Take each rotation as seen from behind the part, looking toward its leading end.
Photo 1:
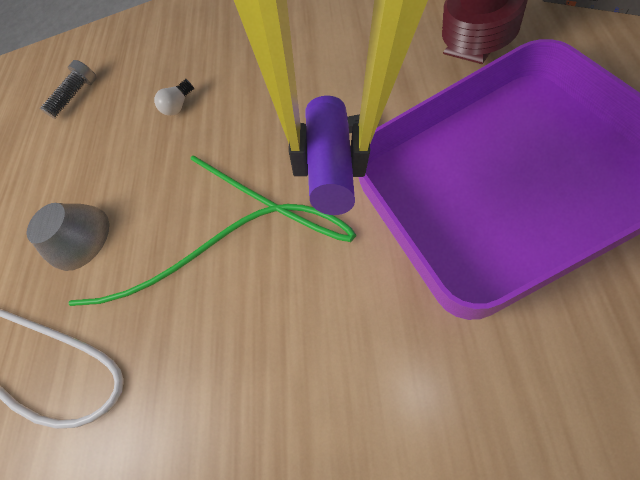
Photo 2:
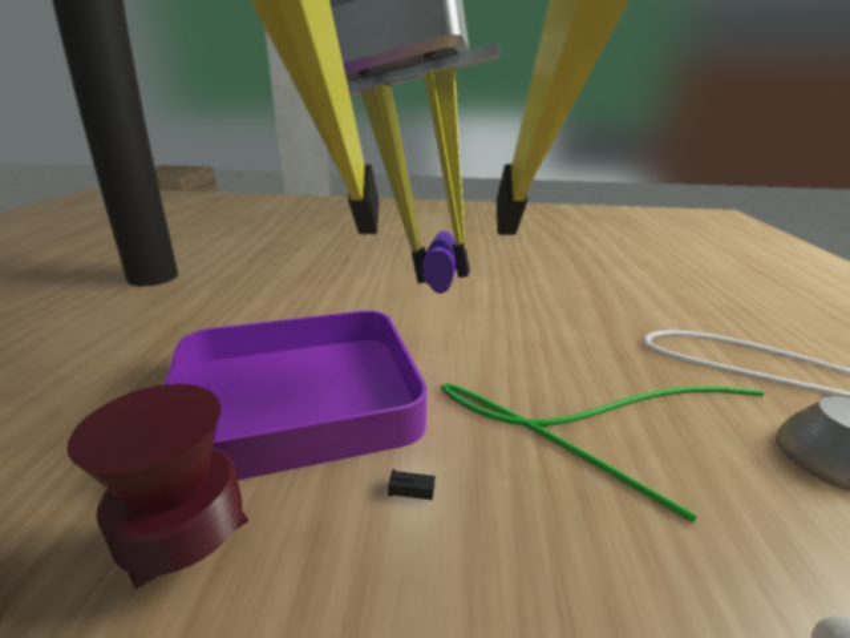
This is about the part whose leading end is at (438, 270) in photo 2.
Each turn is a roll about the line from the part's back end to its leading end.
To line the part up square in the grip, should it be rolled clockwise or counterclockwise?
clockwise
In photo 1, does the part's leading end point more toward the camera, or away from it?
away
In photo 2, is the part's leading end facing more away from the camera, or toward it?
toward
